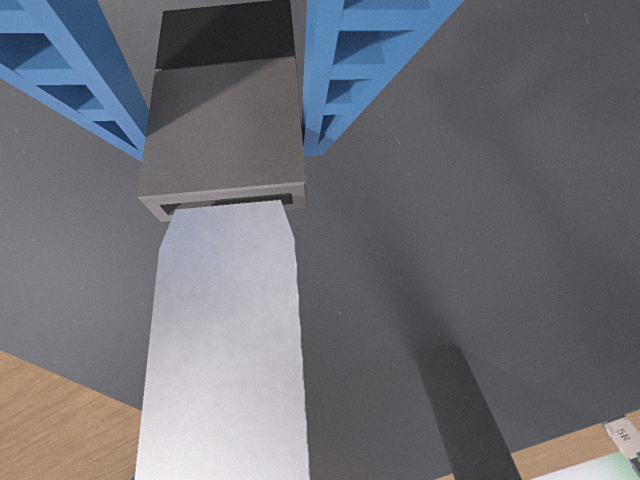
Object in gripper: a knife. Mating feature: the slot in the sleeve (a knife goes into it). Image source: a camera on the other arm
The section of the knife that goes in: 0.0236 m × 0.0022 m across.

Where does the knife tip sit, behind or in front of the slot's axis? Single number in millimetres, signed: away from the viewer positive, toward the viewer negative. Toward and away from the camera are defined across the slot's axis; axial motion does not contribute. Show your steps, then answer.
Tip at [228, 206], slot at [227, 204]
Gap along the axis ≈ 2.6 mm
Pushed straight in, it lands at [229, 194]
Its miss has a component of 10.2 px toward the viewer
Scale that way ≈ 2.61 px/mm
Offset = 10.2 / 2.61 = 3.9 mm
=> -3.9

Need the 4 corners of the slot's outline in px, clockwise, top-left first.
[158, 204], [291, 192], [293, 203], [167, 215]

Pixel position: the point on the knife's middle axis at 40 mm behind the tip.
[223, 455]

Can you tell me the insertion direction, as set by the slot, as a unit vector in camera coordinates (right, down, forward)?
[-0.08, -0.91, 0.42]

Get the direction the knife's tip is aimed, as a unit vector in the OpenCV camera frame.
[-0.08, -0.90, 0.42]

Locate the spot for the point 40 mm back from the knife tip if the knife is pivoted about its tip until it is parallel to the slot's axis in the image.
[224, 454]

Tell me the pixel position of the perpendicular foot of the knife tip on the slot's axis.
[227, 216]
